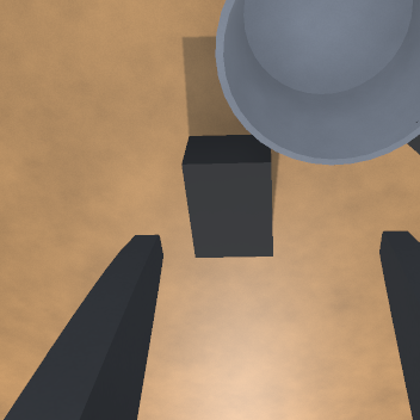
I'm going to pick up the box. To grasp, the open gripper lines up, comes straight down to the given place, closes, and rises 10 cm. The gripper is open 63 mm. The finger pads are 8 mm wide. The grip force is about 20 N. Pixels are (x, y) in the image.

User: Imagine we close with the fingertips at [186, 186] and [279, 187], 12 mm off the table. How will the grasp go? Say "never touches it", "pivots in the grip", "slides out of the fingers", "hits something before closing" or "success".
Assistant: success
